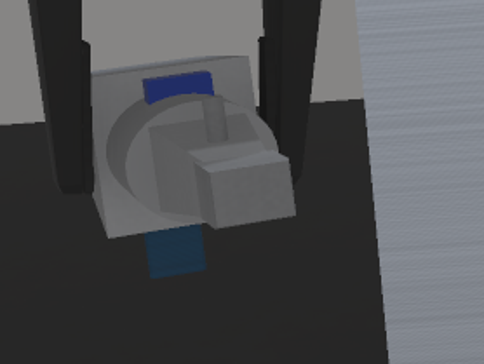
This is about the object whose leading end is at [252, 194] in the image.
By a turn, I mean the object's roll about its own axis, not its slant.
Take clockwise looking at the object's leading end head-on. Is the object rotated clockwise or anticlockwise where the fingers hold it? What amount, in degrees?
Anticlockwise, 6.6°
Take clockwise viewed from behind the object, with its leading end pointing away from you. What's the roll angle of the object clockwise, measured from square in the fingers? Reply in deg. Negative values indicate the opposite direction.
6.6
